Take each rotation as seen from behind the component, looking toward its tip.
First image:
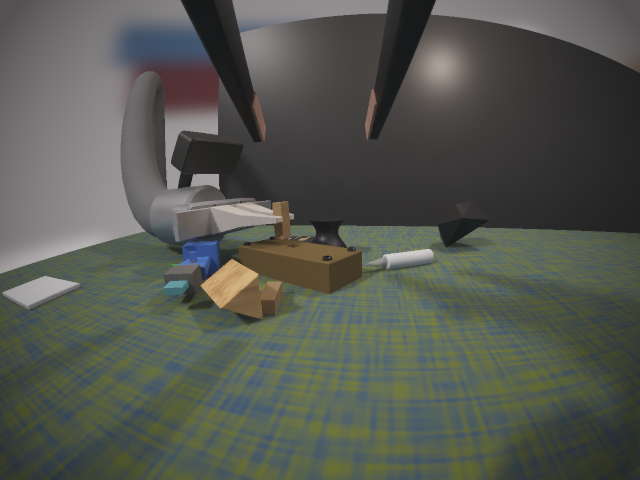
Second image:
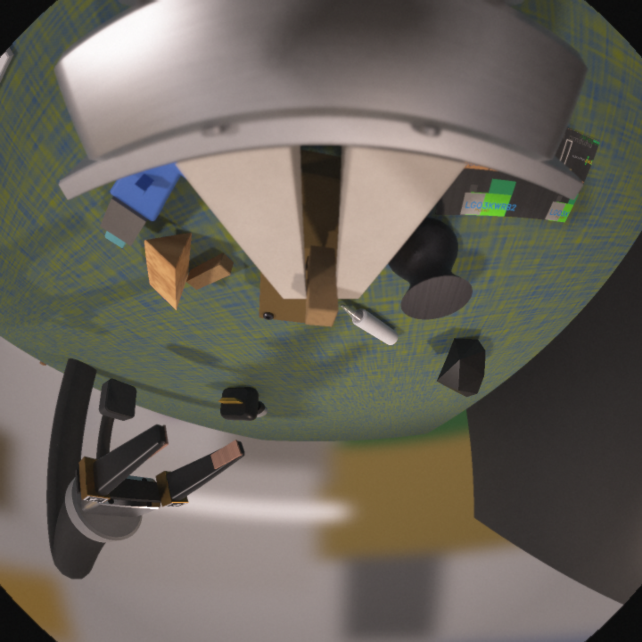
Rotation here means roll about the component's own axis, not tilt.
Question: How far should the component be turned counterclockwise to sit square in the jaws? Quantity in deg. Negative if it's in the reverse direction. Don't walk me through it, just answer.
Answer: 10
